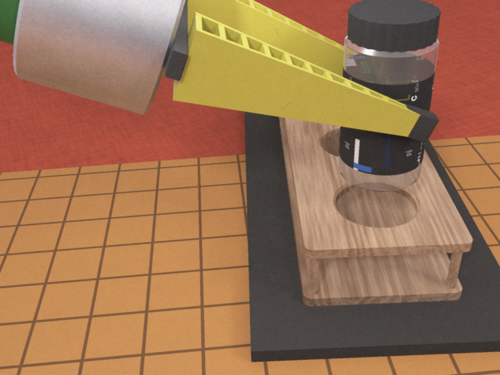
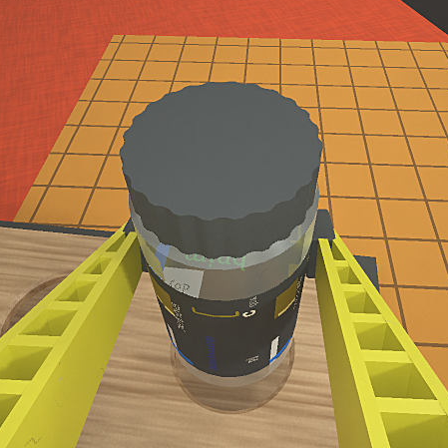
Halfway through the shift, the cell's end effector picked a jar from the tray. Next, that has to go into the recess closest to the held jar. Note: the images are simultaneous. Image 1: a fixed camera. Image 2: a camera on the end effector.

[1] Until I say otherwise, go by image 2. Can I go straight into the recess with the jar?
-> Yes. It's lined up and straight, so push it straight in.
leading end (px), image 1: x=378, y=171
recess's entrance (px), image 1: x=376, y=201
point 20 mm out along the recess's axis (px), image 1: x=379, y=170
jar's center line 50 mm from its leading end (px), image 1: x=387, y=82
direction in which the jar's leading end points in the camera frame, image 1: [0.04, 0.83, 0.55]
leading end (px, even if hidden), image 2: x=232, y=322
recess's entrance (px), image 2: x=232, y=344
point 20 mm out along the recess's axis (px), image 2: x=231, y=321
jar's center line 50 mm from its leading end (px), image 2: x=227, y=238
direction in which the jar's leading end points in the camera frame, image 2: [0.00, 0.70, 0.71]
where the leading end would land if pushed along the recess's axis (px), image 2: x=233, y=344
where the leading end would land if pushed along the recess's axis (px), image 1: x=376, y=202
